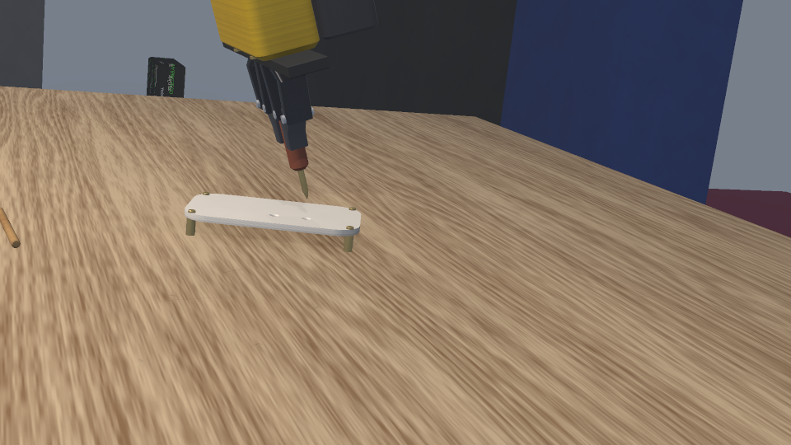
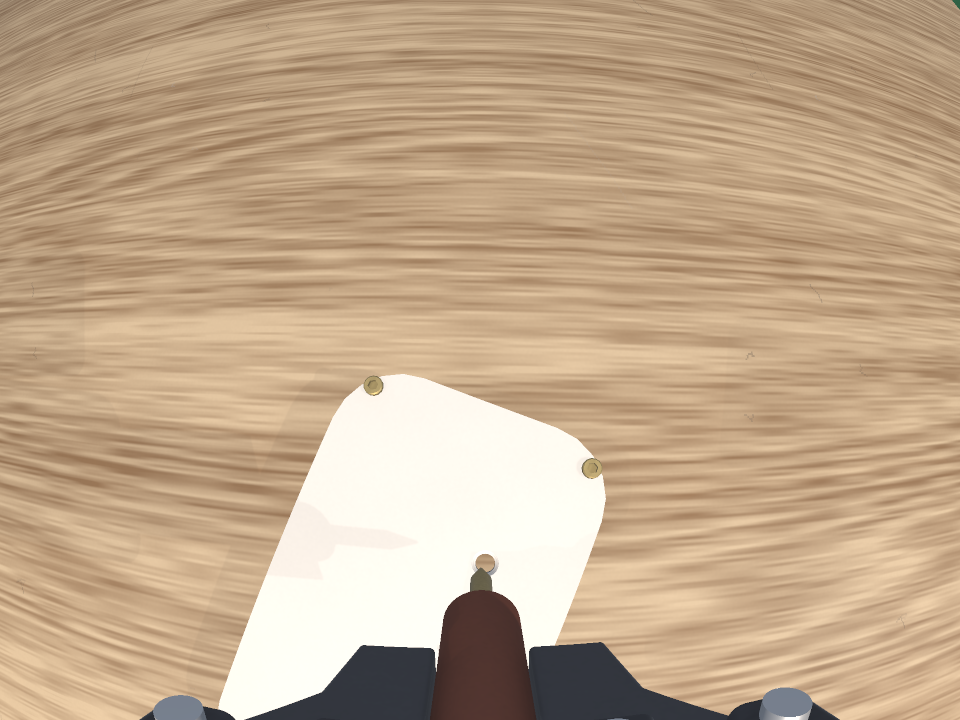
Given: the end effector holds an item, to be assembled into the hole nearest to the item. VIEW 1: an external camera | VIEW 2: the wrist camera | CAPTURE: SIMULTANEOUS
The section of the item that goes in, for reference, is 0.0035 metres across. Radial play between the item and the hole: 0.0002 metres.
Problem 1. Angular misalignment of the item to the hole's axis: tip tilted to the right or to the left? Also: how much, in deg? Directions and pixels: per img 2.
left, 1°

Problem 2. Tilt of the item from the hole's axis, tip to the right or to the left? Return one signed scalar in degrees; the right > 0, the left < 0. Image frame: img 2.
-1

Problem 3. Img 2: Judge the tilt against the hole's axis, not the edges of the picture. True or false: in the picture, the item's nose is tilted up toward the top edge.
True

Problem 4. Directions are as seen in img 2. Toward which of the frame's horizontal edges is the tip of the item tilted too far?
Toward the top edge

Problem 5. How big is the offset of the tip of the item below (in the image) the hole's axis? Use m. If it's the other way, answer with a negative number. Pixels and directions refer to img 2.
0.0003

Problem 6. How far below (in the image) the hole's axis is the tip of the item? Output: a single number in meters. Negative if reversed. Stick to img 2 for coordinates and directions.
0.0003
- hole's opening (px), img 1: [306, 218]
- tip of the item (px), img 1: [307, 198]
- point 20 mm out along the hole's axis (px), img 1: [309, 184]
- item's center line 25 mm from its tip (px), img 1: [297, 157]
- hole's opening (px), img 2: [485, 563]
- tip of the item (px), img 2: [480, 568]
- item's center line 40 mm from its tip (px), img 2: [482, 709]
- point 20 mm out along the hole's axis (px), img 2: [485, 570]
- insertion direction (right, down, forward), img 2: [0.01, 0.31, 0.95]
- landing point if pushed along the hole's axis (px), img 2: [481, 565]
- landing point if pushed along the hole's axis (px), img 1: [305, 218]
